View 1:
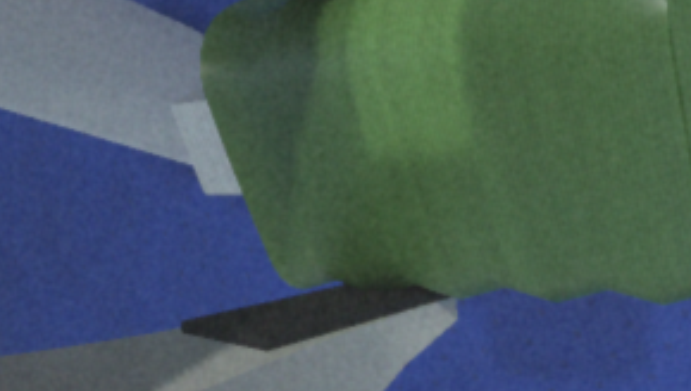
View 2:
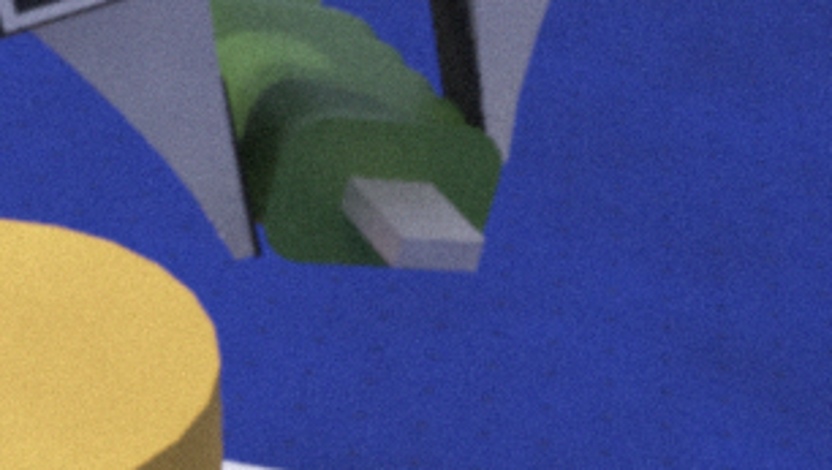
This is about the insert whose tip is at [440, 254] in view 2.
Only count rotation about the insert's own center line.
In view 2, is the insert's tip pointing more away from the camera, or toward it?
toward
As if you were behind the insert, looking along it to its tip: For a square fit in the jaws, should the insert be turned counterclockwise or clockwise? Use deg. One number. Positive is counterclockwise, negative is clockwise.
-26
